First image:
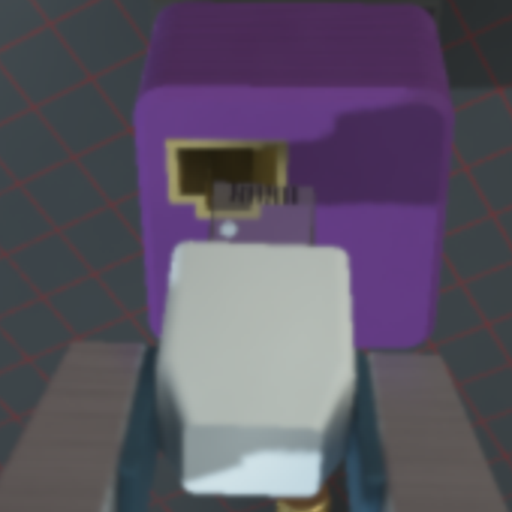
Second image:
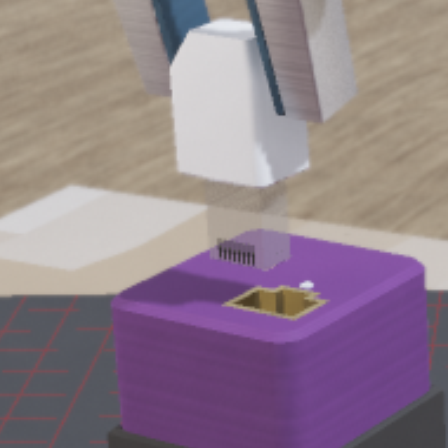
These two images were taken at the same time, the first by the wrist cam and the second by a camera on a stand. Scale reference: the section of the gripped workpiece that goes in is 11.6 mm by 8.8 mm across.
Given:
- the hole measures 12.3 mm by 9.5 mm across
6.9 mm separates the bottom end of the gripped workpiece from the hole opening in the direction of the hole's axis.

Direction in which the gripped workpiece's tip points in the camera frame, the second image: [0.04, 0.94, 0.34]
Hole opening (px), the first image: [227, 172]
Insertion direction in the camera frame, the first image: [0.00, -0.52, 0.86]
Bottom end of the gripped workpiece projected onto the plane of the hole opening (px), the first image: [264, 172]
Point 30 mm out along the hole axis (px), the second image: [264, 126]
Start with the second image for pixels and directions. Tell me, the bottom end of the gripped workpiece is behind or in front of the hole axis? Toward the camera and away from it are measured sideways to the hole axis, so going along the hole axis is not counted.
Behind
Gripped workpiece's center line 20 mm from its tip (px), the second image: [241, 141]
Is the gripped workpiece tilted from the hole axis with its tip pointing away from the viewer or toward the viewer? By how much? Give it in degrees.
0°
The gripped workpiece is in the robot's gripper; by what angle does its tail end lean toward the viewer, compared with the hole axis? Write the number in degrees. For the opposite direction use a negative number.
0
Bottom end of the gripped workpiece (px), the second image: [250, 258]
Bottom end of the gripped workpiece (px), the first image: [263, 206]
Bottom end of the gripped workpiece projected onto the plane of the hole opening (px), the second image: [253, 298]
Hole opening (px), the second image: [275, 303]
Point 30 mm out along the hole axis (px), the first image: [211, 343]
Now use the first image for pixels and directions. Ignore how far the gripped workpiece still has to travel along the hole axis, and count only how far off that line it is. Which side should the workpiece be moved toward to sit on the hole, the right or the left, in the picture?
left
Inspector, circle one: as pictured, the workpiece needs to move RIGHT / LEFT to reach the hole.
Left
